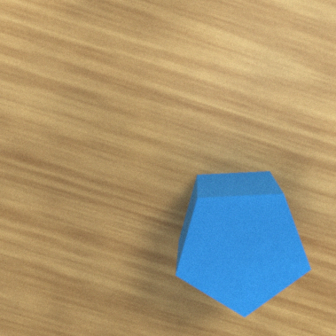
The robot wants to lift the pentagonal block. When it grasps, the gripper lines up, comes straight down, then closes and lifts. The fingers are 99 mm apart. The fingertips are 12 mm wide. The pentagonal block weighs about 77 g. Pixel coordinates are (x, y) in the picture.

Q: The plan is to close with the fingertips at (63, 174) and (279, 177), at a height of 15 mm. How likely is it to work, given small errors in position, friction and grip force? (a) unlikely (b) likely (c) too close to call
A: a
